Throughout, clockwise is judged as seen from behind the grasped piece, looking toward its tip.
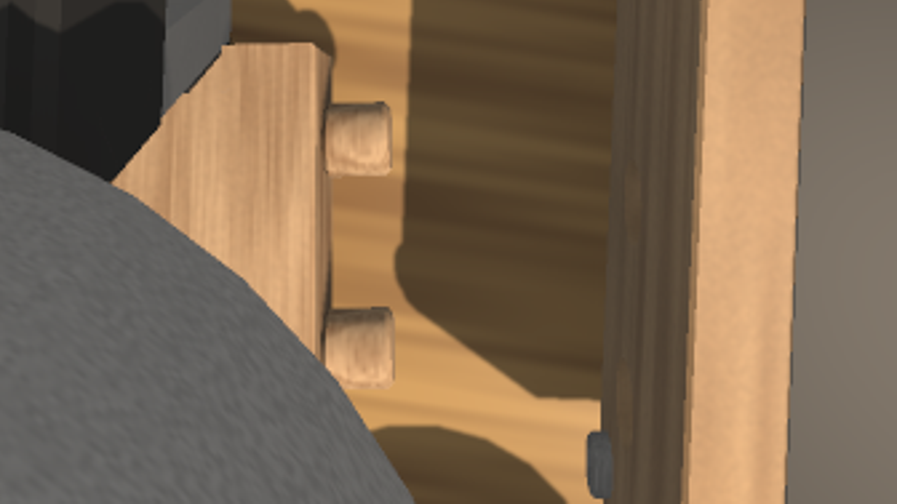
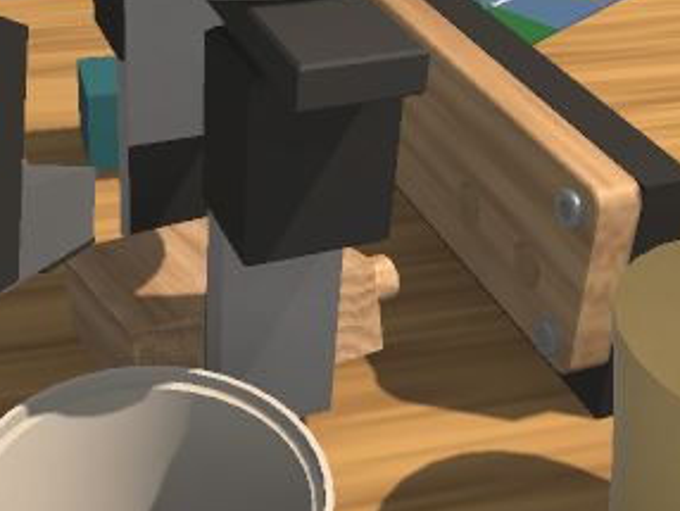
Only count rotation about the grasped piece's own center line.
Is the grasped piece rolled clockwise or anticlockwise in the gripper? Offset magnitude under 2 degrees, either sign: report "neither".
anticlockwise
